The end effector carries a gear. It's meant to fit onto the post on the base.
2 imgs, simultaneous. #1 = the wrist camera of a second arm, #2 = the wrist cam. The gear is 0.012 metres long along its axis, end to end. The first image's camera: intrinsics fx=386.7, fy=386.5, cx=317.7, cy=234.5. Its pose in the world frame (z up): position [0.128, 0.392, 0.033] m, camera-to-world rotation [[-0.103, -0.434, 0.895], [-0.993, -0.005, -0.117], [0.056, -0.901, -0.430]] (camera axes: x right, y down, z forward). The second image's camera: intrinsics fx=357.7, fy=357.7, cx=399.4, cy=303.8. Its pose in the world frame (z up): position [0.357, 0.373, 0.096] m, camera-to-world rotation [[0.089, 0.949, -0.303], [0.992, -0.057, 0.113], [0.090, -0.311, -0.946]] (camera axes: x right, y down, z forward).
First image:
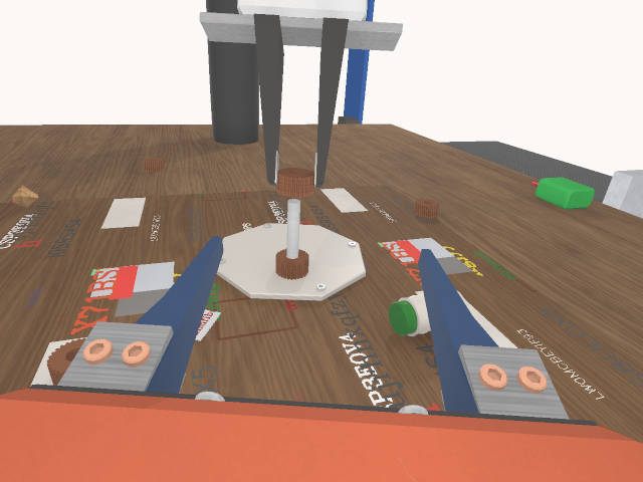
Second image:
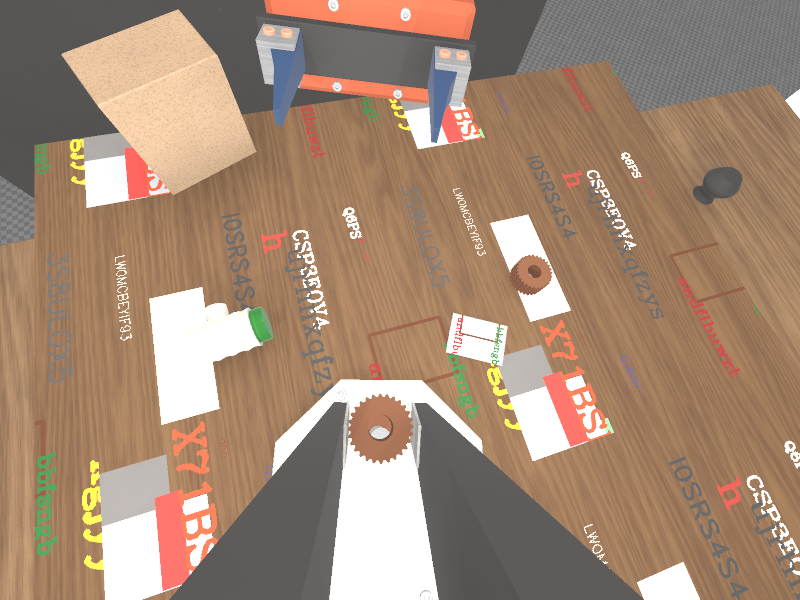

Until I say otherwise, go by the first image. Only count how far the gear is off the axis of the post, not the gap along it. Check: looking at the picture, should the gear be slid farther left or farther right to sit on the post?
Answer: Farther left

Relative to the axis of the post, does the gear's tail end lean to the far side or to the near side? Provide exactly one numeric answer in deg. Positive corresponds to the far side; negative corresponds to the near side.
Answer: 1.0

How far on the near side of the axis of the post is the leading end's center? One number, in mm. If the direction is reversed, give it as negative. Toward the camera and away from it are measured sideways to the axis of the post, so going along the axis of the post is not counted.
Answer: 4.6

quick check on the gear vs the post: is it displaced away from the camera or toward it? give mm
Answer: toward the camera, 4.6 mm
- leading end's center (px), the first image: (295, 191)
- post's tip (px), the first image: (294, 201)
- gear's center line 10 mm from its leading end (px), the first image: (296, 176)
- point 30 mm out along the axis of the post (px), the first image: (295, 155)
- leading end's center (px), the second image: (379, 426)
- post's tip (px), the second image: (380, 438)
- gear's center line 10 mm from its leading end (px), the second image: (380, 427)
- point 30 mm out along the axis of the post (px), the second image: (384, 442)
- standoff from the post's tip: 8.2 mm
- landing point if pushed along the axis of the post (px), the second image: (379, 426)
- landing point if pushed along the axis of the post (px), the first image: (295, 203)
